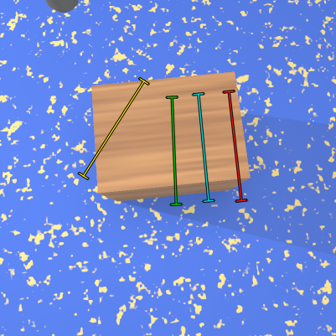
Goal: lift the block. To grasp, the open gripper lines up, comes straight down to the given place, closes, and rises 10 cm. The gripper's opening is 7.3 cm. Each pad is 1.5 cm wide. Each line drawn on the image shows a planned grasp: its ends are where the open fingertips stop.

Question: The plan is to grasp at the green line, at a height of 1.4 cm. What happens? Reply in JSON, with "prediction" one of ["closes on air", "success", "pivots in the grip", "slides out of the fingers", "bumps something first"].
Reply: {"prediction": "success"}
